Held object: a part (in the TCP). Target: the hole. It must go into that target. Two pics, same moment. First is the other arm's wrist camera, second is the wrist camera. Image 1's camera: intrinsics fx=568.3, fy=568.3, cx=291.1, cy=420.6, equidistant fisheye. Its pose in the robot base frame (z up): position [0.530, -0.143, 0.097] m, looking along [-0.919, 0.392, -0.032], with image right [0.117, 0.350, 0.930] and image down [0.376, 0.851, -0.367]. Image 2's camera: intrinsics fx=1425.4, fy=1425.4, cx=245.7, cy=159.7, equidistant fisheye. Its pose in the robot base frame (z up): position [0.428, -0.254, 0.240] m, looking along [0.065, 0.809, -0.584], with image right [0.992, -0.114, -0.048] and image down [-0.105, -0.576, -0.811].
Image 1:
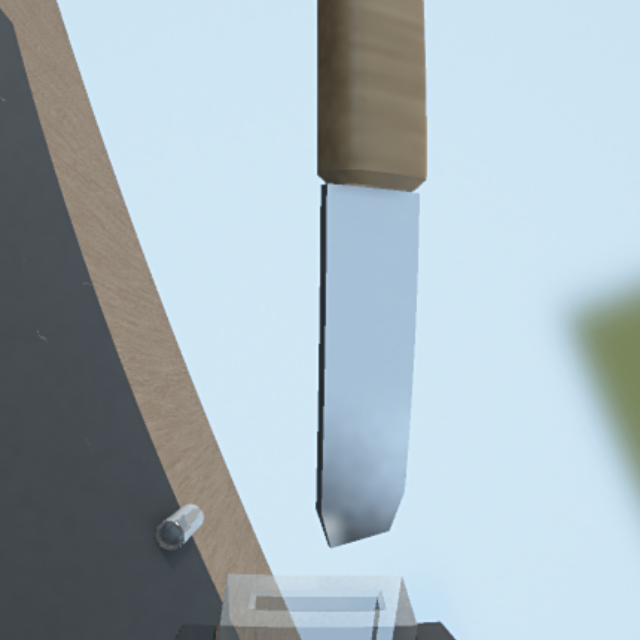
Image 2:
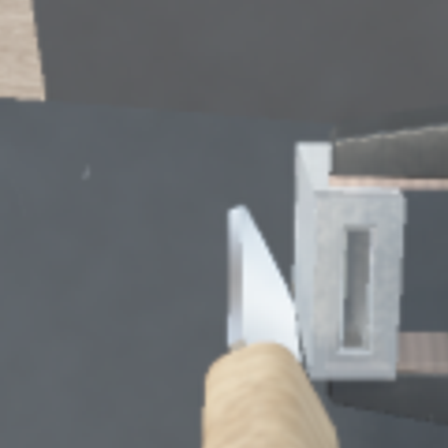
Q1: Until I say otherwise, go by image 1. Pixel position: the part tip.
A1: [359, 538]
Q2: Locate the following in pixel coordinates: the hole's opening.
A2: [317, 599]
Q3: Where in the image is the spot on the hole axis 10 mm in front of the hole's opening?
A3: [320, 549]
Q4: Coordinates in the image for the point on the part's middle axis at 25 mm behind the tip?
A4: [366, 410]
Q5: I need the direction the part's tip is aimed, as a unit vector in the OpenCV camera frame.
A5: [0.00, 0.95, 0.30]
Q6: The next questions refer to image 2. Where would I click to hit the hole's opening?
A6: [357, 291]
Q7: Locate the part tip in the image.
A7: [261, 244]
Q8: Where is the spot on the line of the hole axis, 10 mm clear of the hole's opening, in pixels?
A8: [364, 311]
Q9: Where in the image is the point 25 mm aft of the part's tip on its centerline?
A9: [264, 298]
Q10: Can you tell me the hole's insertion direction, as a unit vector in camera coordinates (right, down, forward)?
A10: [-0.04, -0.23, 0.97]
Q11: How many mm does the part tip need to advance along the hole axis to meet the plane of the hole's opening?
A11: 2.3 mm
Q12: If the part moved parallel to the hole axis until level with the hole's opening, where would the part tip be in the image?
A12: [260, 240]
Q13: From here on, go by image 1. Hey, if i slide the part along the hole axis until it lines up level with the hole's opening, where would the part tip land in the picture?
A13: [358, 549]
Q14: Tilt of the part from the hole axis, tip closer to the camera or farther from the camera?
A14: closer
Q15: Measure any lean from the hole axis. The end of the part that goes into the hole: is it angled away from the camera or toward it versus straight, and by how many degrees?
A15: Toward the camera, 2°
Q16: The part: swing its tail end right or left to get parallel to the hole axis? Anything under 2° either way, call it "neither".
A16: neither
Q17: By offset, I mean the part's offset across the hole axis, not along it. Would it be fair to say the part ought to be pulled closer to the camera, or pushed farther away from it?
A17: pulled
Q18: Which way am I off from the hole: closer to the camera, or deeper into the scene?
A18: Deeper into the scene.
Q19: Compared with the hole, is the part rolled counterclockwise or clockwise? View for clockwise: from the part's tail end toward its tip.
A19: counterclockwise
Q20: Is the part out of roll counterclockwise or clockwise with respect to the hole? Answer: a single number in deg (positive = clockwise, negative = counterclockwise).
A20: -28
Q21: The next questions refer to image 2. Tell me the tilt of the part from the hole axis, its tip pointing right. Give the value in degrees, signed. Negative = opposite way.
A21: 2
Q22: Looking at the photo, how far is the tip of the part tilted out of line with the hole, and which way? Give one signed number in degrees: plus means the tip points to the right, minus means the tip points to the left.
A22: 2°
